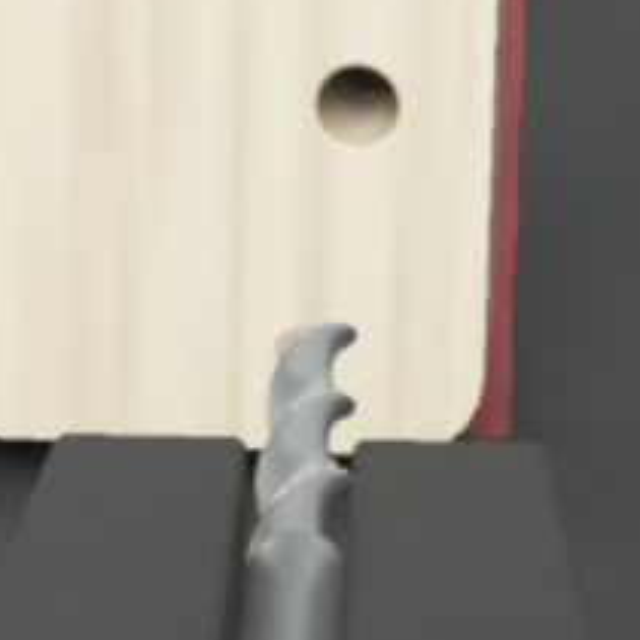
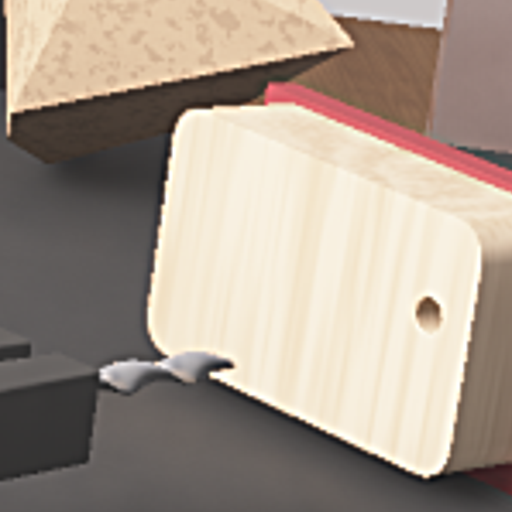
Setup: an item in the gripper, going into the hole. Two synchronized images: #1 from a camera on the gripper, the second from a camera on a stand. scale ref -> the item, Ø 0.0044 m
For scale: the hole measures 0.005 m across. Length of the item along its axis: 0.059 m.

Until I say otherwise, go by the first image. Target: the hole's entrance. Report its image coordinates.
[357, 107]
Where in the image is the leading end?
[316, 340]
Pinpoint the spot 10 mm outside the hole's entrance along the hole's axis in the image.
[344, 149]
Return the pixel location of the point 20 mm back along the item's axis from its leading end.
[305, 473]
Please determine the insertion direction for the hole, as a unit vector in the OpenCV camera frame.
[0.03, -0.31, 0.95]
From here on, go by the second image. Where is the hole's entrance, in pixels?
[427, 315]
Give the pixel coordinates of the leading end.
[223, 363]
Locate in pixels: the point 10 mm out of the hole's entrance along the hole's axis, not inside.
[374, 322]
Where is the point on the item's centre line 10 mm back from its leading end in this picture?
[167, 372]
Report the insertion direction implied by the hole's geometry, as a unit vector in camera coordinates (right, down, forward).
[0.64, -0.09, 0.77]
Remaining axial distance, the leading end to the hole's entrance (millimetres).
37 mm
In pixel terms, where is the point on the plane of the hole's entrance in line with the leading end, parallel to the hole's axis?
[428, 338]
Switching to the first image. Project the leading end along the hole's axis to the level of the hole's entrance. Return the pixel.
[369, 156]
